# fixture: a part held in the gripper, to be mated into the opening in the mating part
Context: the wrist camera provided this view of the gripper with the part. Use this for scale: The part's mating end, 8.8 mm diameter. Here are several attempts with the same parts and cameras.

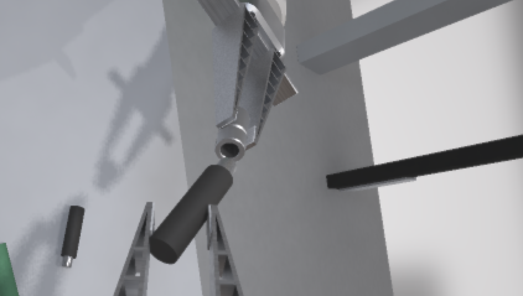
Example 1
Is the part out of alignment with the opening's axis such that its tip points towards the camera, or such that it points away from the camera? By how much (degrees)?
0 degrees

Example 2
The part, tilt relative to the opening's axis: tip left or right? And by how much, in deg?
Right, 19 degrees

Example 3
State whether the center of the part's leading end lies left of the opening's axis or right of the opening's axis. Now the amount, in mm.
Right, 0.4 mm

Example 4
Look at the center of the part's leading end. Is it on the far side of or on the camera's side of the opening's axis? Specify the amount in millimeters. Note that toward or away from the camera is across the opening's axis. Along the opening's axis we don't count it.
Camera's side, 13.4 mm

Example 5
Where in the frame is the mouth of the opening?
[229, 150]

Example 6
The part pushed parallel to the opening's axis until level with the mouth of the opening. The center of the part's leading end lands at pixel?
[234, 130]

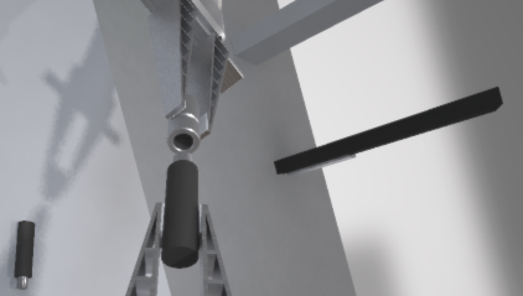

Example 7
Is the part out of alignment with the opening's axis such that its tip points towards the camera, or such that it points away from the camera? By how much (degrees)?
0 degrees

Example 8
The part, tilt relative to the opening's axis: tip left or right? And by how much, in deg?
0 degrees

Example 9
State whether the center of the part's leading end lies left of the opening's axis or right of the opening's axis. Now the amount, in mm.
0.0 mm

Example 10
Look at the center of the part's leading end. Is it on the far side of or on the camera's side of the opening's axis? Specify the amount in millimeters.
0.0 mm

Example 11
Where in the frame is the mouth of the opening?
[183, 142]

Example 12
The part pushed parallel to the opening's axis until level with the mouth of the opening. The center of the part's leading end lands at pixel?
[183, 142]

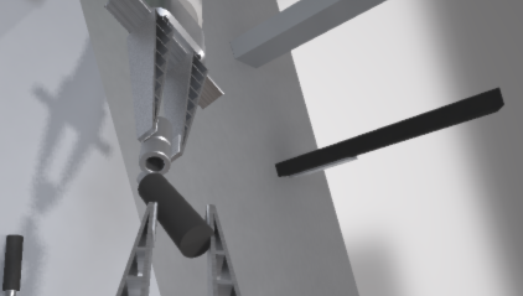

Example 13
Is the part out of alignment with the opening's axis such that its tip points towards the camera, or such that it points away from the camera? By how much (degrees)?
Away, 20 degrees

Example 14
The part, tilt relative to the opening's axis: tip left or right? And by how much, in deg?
Left, 22 degrees

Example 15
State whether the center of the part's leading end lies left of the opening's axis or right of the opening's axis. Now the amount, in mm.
Left, 4.0 mm

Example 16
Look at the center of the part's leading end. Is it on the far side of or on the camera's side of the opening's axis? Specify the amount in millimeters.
Camera's side, 0.1 mm

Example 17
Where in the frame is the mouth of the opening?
[154, 164]

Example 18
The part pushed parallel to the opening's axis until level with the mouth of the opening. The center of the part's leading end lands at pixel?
[147, 163]

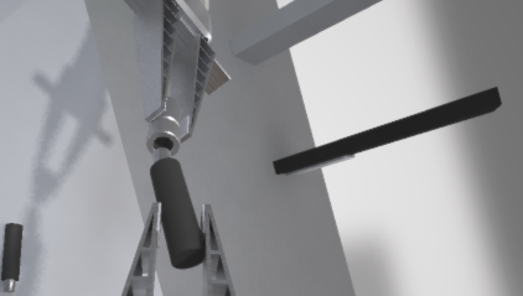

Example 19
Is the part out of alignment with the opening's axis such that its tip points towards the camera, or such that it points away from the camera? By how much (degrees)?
Towards, 3 degrees

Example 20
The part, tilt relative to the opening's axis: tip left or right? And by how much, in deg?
Left, 14 degrees

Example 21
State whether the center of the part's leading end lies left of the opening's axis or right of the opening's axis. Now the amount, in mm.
Left, 0.6 mm

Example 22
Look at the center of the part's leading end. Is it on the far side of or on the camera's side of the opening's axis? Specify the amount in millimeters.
Camera's side, 1.8 mm

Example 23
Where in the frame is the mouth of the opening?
[163, 145]

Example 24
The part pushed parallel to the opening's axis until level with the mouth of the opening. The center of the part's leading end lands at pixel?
[162, 142]

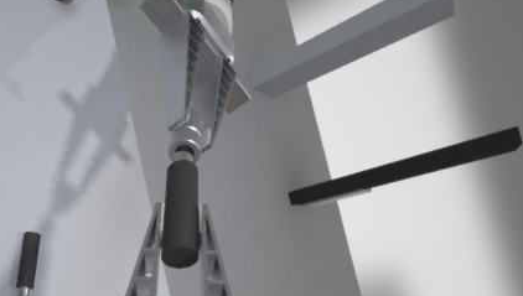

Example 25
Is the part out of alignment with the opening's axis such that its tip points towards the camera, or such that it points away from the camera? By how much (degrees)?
Towards, 4 degrees

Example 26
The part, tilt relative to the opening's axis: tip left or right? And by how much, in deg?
Left, 3 degrees

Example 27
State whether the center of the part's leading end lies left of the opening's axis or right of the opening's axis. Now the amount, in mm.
Left, 0.5 mm

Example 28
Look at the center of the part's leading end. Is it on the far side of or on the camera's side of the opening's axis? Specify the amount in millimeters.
Camera's side, 4.4 mm

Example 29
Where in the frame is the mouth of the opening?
[184, 153]

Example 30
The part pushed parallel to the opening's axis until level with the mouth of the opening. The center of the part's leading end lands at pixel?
[184, 146]

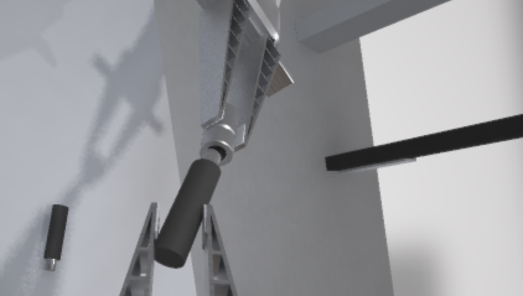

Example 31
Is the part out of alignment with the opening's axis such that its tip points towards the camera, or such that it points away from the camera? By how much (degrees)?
Towards, 3 degrees

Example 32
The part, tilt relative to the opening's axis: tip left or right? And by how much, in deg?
Right, 9 degrees

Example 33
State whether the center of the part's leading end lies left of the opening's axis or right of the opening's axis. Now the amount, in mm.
Left, 1.7 mm

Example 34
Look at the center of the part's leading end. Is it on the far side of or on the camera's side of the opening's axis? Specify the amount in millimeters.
Camera's side, 4.0 mm

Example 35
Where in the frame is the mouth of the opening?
[215, 154]

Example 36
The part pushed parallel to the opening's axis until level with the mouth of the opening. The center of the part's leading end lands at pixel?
[213, 147]

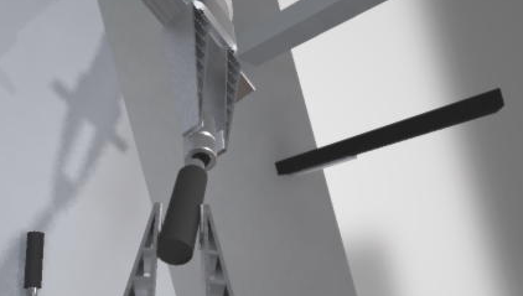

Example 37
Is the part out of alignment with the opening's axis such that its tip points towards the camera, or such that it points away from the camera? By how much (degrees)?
Away, 7 degrees

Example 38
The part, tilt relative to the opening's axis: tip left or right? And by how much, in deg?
Right, 8 degrees

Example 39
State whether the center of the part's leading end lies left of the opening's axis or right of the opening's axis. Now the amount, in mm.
Left, 2.5 mm

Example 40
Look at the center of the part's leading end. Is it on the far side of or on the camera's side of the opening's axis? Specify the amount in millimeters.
Camera's side, 1.7 mm

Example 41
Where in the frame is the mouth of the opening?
[200, 160]

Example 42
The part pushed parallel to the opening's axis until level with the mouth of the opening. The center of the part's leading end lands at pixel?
[195, 158]

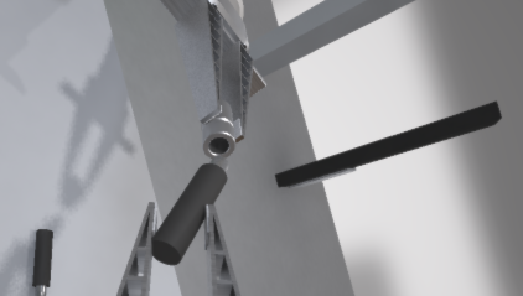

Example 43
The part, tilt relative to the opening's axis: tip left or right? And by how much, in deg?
Right, 24 degrees

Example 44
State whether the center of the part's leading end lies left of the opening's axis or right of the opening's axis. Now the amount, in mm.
0.0 mm

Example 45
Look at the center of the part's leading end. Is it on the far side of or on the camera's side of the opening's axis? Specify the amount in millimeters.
0.0 mm

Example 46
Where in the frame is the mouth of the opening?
[218, 146]

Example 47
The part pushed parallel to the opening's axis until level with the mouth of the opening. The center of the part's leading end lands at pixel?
[219, 146]
